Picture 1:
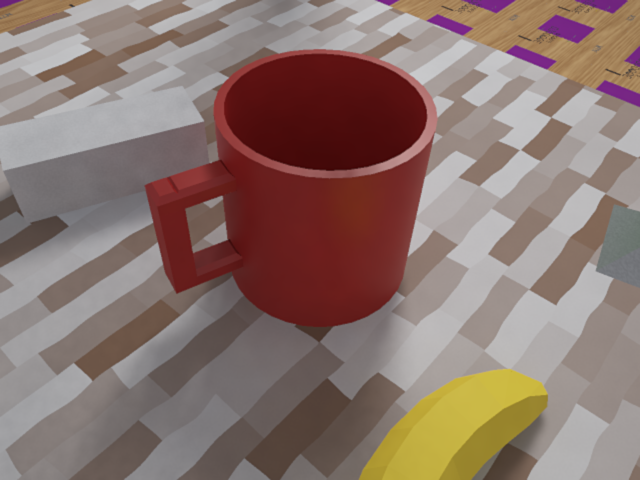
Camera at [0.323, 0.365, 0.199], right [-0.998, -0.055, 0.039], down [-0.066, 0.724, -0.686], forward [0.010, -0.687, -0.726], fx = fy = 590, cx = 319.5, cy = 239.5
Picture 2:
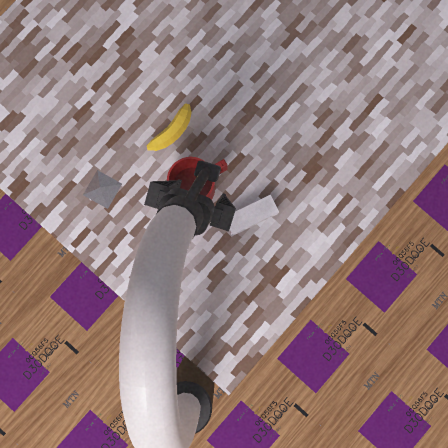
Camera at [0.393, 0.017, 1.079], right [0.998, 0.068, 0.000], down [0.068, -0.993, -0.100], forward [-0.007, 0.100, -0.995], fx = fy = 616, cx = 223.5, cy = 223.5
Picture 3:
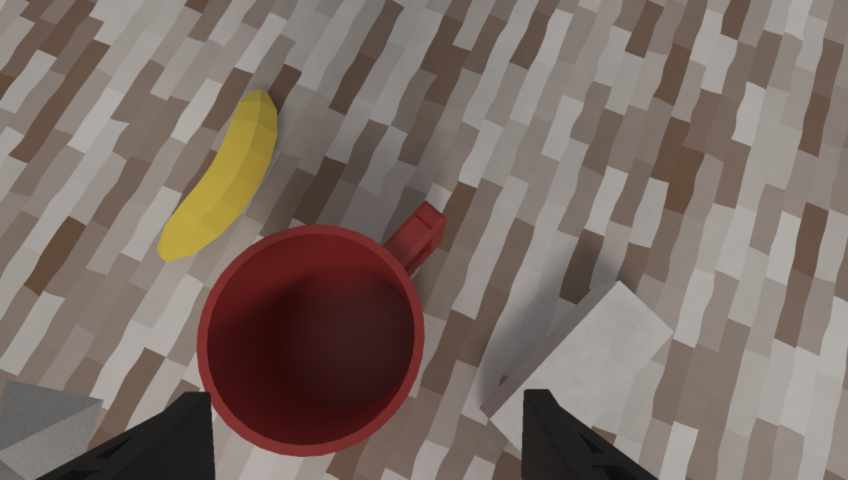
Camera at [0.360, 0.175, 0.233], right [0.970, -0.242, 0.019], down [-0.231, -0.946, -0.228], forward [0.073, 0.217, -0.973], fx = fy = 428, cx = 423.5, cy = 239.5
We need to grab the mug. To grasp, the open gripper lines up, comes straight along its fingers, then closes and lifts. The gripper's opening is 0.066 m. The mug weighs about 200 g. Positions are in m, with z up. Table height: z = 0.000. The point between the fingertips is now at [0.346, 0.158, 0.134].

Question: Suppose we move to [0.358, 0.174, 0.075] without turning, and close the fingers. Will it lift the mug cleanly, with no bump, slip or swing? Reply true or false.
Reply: true

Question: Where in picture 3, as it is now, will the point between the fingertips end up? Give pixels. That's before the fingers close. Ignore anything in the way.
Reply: [408, 342]
